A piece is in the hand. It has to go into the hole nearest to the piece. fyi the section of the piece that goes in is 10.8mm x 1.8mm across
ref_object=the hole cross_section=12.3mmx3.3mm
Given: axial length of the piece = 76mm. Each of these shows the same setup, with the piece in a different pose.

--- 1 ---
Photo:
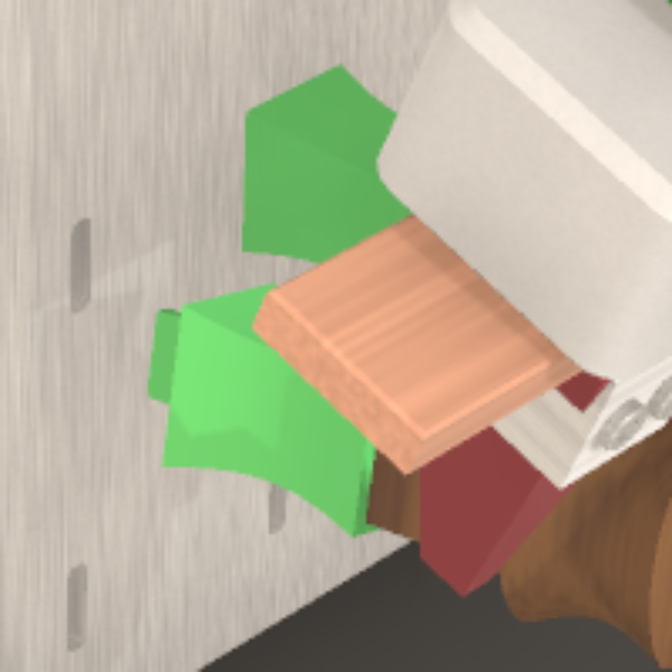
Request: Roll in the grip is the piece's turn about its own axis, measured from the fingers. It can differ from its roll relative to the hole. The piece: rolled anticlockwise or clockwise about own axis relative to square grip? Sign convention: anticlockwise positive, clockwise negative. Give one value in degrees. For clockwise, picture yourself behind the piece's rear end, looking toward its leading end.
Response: -14
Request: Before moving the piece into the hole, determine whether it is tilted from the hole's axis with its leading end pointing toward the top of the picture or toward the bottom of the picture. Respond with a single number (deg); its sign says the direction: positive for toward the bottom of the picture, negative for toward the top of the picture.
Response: 5
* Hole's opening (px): [80, 265]
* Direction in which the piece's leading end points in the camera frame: [-0.78, -0.28, 0.56]

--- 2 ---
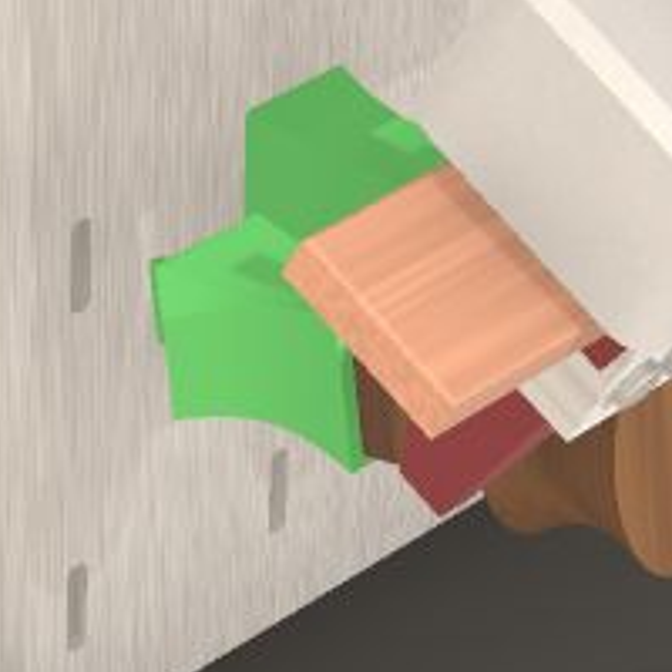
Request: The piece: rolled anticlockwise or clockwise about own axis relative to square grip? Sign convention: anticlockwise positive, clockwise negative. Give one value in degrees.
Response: 0
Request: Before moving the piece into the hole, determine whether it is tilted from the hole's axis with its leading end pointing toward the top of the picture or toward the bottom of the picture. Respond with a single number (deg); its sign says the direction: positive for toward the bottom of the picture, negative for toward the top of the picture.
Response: 8
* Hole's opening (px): [80, 265]
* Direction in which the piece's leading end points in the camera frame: [-0.72, -0.22, 0.66]

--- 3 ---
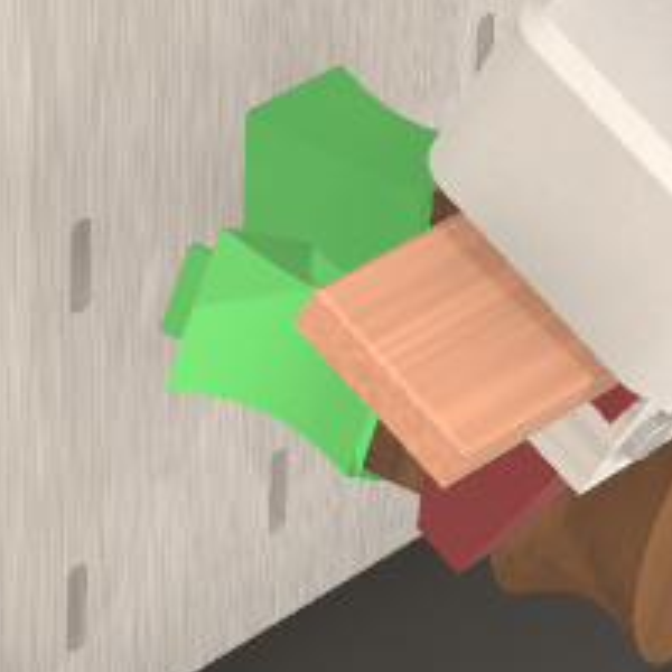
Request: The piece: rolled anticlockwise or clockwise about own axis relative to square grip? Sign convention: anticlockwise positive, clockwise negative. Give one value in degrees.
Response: -28
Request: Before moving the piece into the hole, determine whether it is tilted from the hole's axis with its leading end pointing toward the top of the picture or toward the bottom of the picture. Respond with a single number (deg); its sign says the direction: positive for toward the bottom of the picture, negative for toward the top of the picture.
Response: 0
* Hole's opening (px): [80, 265]
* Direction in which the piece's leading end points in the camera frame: [-0.73, -0.36, 0.58]

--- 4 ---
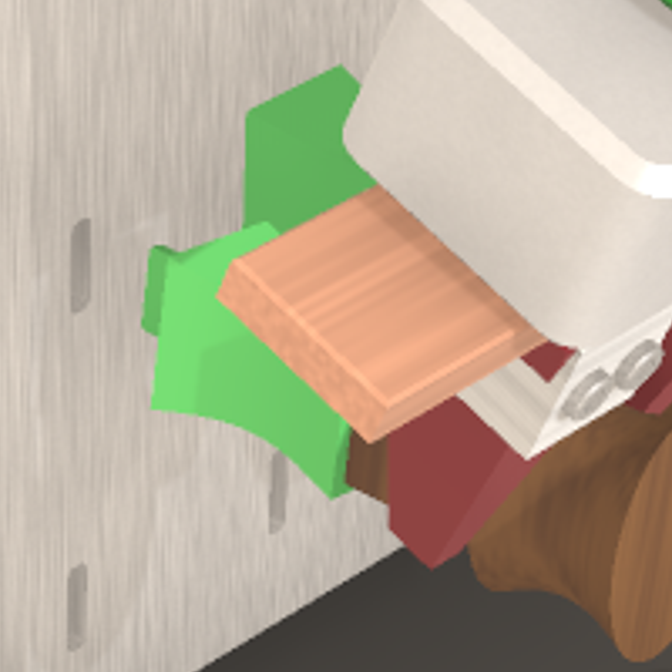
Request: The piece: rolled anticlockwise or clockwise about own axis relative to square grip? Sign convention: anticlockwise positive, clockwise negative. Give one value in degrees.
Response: -7
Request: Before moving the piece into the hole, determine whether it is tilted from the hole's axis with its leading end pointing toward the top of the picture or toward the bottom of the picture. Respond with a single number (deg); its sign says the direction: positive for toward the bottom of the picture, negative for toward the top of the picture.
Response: 0
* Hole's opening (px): [80, 265]
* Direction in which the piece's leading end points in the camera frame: [-0.74, -0.37, 0.56]

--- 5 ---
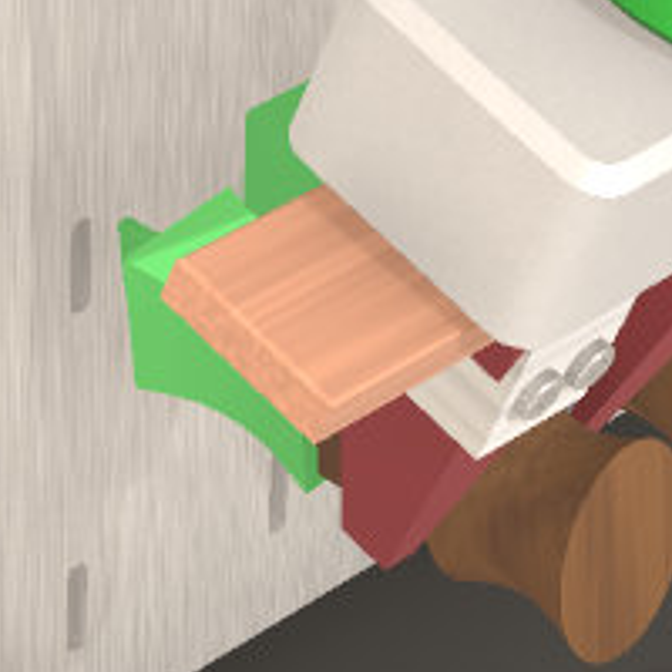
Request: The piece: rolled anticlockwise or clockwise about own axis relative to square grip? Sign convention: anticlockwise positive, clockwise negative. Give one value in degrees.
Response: 11
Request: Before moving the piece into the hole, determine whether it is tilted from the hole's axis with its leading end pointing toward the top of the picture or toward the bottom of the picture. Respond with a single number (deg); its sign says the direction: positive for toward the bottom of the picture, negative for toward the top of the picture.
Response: -4
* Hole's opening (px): [80, 265]
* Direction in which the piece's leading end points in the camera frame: [-0.71, -0.44, 0.56]

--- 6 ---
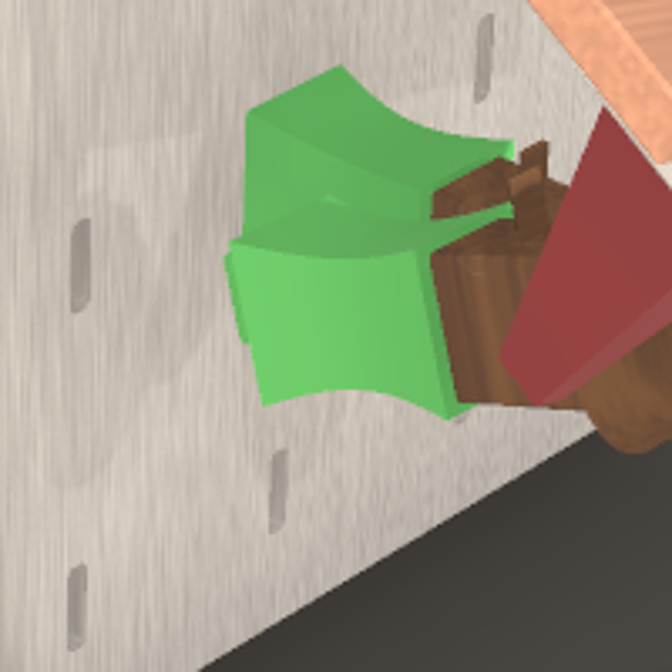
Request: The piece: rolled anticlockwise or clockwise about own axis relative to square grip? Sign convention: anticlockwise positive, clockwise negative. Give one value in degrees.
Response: 11
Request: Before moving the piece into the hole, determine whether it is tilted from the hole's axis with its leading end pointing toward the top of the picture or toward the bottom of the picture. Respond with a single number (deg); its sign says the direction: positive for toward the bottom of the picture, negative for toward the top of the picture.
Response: 16
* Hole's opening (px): [80, 265]
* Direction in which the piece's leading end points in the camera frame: [-0.72, -0.05, 0.69]

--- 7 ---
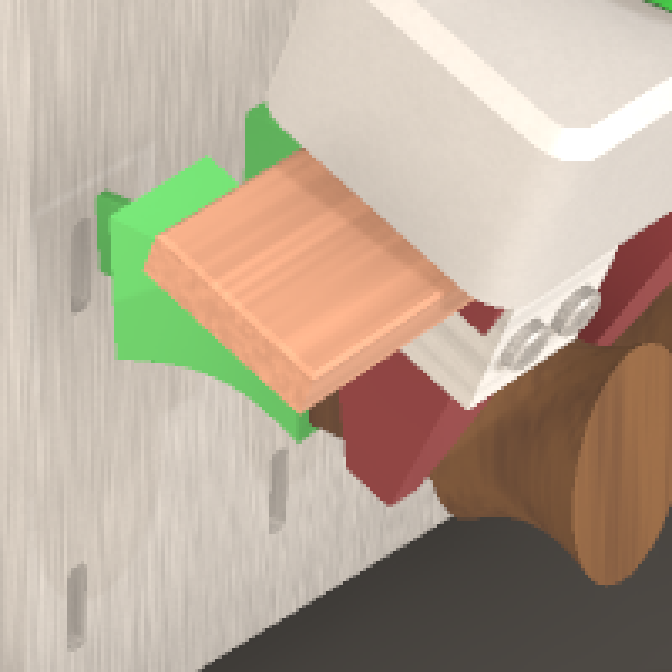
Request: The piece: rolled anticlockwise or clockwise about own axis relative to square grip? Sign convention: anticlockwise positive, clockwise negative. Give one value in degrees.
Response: 0
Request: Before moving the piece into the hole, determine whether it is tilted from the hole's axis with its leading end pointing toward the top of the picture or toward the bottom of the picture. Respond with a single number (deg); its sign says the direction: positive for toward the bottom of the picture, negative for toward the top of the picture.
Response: 1
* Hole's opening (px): [80, 265]
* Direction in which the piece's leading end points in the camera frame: [-0.76, -0.35, 0.55]

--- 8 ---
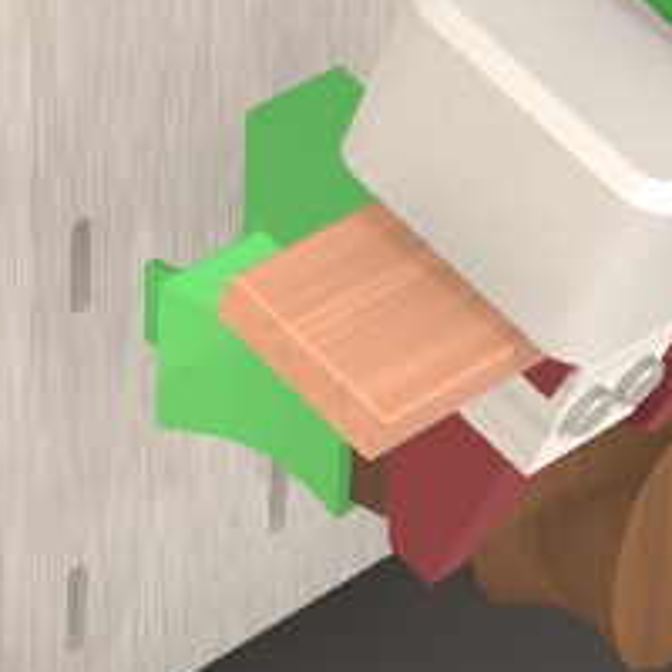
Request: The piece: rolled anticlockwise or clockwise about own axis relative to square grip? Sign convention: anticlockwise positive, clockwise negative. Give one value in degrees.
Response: 0
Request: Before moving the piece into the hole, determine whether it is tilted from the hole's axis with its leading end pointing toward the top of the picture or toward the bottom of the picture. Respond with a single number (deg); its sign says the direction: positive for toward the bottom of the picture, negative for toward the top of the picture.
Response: 0
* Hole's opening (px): [80, 265]
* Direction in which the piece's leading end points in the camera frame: [-0.74, -0.37, 0.56]
